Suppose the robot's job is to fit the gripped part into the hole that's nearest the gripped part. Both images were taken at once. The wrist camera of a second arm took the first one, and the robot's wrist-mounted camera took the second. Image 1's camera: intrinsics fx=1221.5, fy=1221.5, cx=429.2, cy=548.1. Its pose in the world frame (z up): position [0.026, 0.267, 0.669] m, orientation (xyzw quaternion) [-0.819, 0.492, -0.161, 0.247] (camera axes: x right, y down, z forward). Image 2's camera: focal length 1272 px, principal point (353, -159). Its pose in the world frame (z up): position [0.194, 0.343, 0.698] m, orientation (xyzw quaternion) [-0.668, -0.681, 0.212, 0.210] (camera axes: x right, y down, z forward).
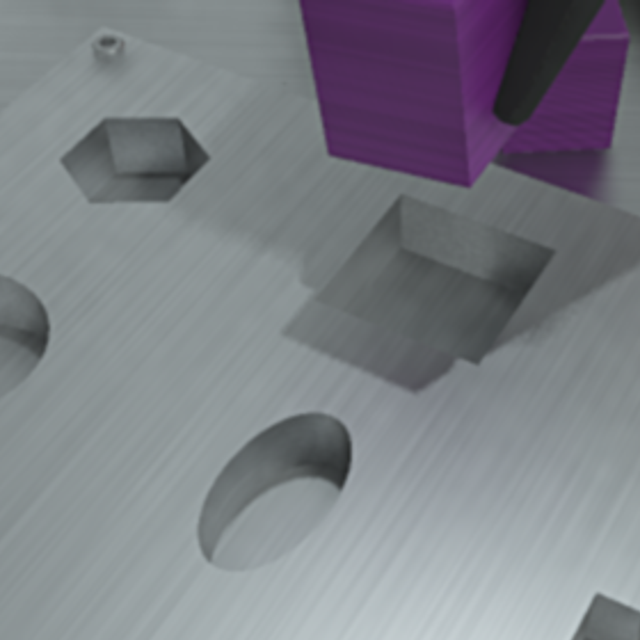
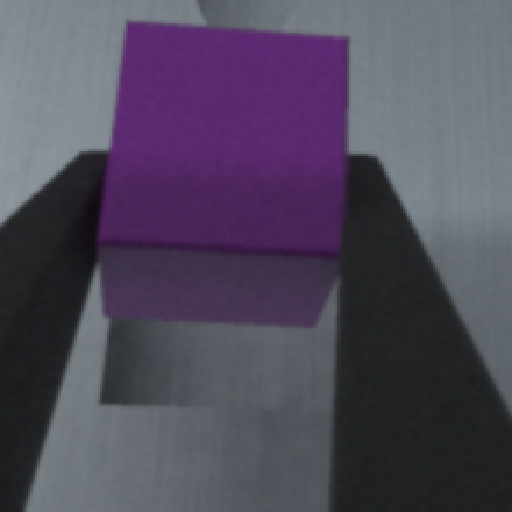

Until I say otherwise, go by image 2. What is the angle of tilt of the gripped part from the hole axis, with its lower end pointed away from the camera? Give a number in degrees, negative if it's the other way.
+3
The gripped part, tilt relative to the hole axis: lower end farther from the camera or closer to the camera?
farther
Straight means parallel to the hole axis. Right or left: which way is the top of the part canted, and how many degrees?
Right, 7 degrees
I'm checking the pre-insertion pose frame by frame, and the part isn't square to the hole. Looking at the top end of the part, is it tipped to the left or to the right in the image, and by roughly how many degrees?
To the right, about 7°
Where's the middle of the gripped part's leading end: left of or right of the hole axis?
right
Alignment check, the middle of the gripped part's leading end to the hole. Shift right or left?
left
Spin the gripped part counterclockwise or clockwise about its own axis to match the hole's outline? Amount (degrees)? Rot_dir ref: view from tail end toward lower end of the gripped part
0°
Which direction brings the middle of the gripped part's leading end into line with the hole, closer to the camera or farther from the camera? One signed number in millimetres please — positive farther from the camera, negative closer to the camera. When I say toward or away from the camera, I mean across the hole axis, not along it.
0
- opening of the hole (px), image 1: (437, 274)
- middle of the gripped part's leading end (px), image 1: (435, 130)
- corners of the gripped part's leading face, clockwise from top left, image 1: (405, 77), (534, 103), (468, 188), (334, 157)
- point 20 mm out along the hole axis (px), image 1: (441, 166)
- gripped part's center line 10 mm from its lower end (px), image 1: (427, 61)
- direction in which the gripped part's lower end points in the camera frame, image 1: [0.10, 0.61, 0.79]
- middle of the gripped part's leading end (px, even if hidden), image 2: (217, 220)
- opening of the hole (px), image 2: (225, 286)
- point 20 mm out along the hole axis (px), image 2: (211, 235)
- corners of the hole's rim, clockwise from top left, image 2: (127, 175), (340, 179), (334, 409), (98, 405)
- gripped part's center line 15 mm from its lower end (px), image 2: (225, 169)
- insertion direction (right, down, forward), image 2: [0.00, 0.57, 0.82]
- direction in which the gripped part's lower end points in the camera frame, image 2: [-0.14, 0.56, 0.82]
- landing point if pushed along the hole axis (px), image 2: (235, 287)
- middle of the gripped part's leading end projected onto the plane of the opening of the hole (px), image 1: (431, 271)
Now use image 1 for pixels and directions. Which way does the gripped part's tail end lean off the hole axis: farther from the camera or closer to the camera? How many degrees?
3° farther
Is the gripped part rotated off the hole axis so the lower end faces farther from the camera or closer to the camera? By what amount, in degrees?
3° closer
